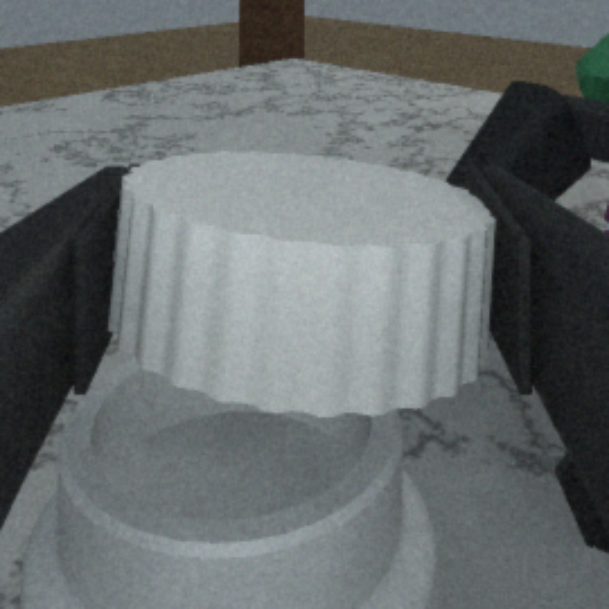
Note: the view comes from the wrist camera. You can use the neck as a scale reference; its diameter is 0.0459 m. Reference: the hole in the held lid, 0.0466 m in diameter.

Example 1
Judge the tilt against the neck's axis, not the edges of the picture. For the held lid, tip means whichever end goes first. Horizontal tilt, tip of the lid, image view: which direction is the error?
Left
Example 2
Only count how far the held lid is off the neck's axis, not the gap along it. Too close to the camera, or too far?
Too close.
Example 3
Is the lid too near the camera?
Yes
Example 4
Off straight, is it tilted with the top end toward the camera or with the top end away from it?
Top away
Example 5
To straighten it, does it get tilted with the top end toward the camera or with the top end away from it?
Top toward
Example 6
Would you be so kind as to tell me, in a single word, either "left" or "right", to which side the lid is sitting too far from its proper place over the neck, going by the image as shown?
right
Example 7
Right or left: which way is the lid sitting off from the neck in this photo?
right
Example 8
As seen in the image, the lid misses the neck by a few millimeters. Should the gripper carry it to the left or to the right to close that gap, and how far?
To the left, 9 mm
